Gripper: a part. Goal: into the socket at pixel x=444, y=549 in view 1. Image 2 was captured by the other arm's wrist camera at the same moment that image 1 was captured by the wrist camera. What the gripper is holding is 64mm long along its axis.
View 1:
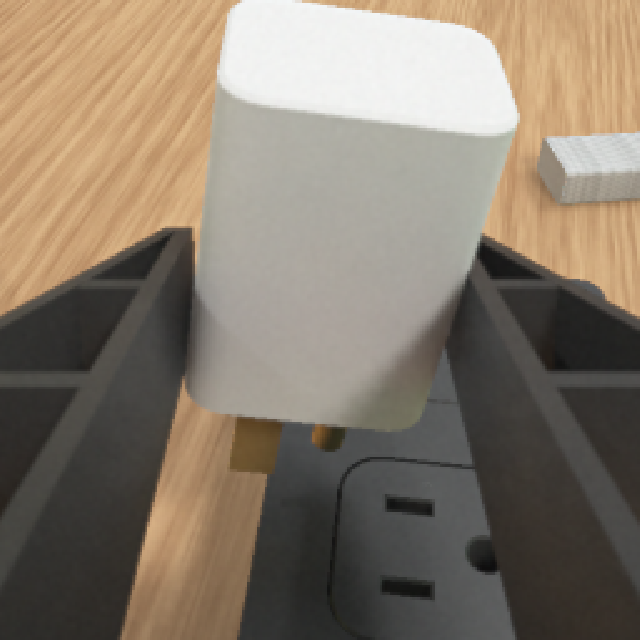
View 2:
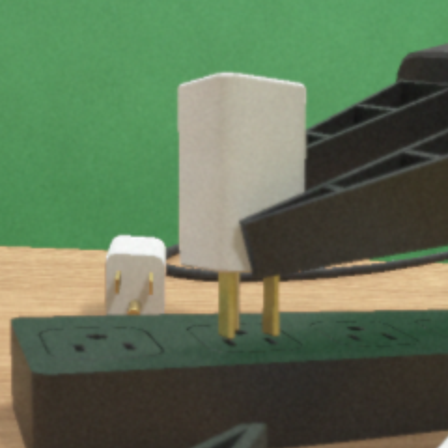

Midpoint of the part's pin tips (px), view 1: [288, 436]
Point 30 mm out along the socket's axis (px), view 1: [471, 404]
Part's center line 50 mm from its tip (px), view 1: [346, 159]
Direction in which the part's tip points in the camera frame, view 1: [-0.16, 0.82, 0.55]
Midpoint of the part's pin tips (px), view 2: [240, 333]
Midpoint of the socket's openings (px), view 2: [244, 337]
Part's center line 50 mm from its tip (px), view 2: [241, 141]
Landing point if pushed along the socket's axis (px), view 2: [238, 361]
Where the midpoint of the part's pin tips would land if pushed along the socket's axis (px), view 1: [287, 470]
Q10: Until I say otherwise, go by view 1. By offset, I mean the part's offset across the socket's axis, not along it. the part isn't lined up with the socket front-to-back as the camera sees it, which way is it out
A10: back, away from the camera
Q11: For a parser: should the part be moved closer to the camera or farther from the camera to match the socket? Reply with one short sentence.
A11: It should be moved closer to the camera.
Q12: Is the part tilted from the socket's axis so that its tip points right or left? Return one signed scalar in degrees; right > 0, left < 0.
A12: -7
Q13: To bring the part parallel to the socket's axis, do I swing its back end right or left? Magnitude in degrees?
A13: Left, 7 deg
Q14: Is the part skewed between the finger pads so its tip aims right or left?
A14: Left
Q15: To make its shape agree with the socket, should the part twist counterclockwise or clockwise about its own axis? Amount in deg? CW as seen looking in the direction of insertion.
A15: Clockwise, 6 deg
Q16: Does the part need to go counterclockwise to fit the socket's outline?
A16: No
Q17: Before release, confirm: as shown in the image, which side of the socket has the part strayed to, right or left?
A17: Left
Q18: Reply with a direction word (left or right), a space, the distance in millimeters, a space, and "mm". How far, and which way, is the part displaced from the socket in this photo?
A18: left 24 mm
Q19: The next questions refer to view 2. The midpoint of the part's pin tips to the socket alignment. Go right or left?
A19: Right
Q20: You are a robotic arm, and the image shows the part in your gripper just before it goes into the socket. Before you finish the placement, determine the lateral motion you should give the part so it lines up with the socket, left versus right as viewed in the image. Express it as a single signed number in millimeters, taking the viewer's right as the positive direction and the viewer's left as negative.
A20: +1 mm
